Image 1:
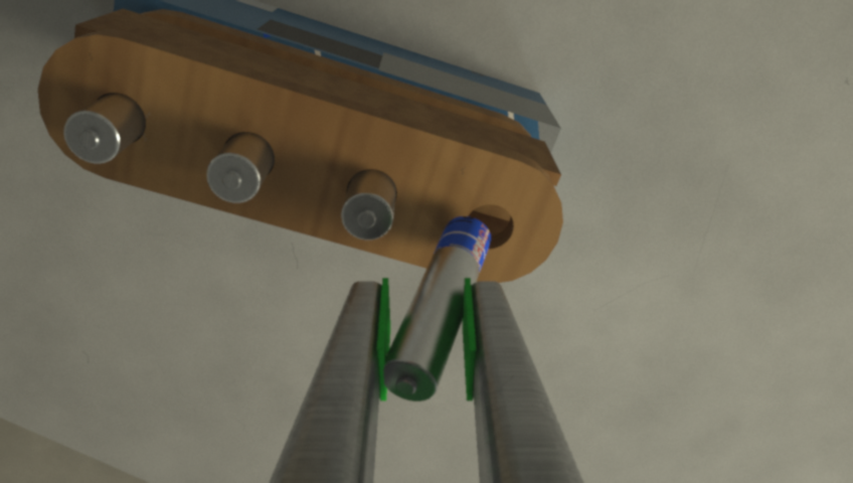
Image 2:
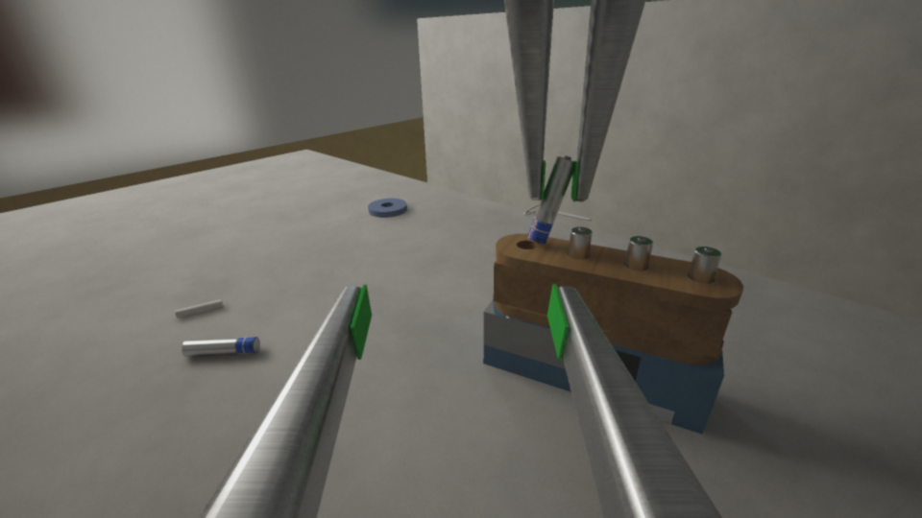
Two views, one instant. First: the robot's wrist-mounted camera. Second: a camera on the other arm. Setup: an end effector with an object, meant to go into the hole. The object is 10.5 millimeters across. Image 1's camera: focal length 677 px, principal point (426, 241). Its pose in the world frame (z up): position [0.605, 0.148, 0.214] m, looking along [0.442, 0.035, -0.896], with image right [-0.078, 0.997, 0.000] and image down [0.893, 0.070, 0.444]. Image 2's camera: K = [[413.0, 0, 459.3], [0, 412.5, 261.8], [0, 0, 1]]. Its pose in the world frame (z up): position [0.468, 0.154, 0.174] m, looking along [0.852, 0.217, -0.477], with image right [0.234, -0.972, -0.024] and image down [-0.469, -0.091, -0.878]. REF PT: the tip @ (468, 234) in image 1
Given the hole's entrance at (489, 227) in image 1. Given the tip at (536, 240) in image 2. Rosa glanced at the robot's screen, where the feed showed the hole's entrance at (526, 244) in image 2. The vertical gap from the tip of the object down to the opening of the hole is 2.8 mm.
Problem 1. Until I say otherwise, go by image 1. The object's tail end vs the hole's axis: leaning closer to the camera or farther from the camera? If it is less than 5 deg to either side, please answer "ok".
Farther

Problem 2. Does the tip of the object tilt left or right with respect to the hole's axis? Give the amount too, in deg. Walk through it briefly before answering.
Tip at (468, 234)
30 mm back along its center line: (430, 327)
If it were straight, that would be at (477, 306)
The difference has a component of 50.8 px left
At about 5.38 px/mm, that's 50.8 / 5.38 = 9.4 mm
Its tail end leans asin(9.4 / 30) = 18° that way, so its tip points right
Answer: Right, 18 deg

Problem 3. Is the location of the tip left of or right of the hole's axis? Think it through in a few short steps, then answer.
Tip at (468, 234), hole at (489, 227)
Gap along the axis ≈ 2.8 mm
Pushed straight in, it lands at (467, 229)
Its miss has a component of 21.8 px left
Scale that way ≈ 4.44 px/mm
Offset = 21.8 / 4.44 = 4.9 mm
Answer: Left
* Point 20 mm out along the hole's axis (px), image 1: (497, 269)
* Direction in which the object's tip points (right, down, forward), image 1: [0.29, -0.59, 0.76]
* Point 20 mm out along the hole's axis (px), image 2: (528, 209)
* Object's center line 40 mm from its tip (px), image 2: (564, 166)
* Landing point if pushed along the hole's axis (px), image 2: (536, 244)
